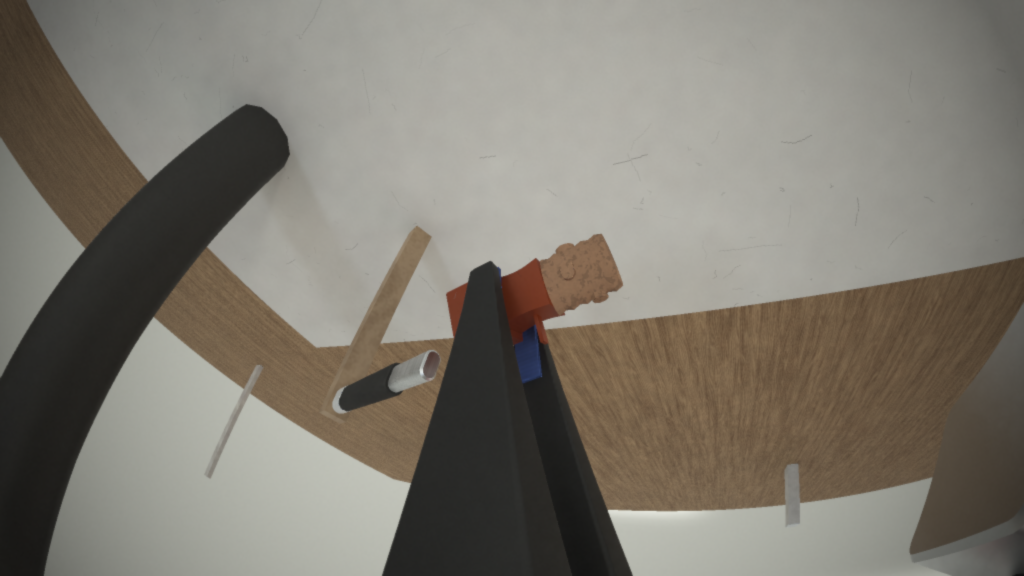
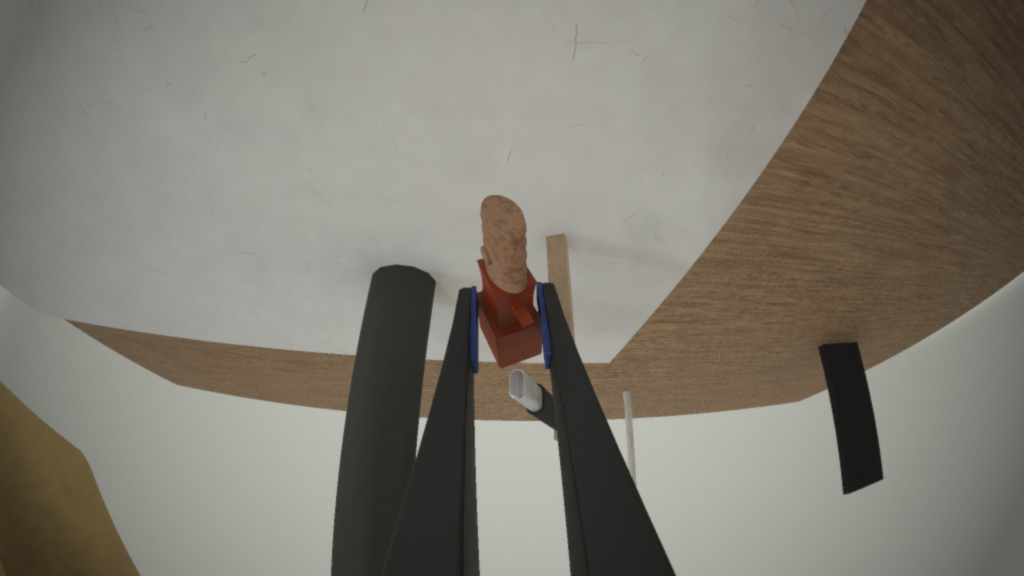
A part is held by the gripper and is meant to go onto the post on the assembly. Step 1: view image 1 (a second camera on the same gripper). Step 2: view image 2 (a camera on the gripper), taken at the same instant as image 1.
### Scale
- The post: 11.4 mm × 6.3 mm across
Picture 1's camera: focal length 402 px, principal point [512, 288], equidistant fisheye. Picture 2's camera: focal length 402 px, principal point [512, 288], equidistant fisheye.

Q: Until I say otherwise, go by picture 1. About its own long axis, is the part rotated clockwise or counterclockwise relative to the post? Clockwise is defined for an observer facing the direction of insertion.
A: counterclockwise
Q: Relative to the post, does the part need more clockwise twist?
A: Yes.
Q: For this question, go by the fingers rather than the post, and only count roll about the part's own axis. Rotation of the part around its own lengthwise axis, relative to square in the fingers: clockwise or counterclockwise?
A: counterclockwise
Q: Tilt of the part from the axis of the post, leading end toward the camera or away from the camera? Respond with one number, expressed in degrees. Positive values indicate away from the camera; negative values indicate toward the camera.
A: -22
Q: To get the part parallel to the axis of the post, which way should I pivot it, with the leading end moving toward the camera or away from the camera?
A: away
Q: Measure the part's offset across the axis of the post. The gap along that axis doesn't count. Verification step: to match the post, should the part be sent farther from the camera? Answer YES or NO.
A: NO
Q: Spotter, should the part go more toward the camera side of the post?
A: Yes
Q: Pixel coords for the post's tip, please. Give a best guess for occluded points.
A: [431, 364]
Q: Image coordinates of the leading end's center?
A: [463, 326]
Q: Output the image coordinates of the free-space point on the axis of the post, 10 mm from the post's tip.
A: [447, 358]
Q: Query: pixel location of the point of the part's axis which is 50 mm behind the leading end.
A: [603, 262]
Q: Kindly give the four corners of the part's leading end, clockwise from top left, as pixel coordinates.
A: [445, 291], [471, 305], [482, 358], [455, 350]
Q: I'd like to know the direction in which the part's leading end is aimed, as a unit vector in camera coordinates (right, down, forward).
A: [-0.85, 0.40, 0.34]
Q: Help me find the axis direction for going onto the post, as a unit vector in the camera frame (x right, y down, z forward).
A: [-0.66, 0.36, 0.66]
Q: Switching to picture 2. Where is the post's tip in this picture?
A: [516, 383]
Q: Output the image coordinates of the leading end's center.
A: [510, 339]
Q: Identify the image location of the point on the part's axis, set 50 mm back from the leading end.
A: [502, 220]
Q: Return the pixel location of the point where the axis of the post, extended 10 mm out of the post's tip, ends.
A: [507, 376]
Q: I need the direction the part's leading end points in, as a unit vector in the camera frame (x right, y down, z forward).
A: [0.03, 0.70, 0.71]
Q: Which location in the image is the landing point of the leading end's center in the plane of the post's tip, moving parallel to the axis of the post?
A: [519, 349]
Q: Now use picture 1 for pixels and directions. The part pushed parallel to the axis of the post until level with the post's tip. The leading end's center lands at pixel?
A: [445, 335]
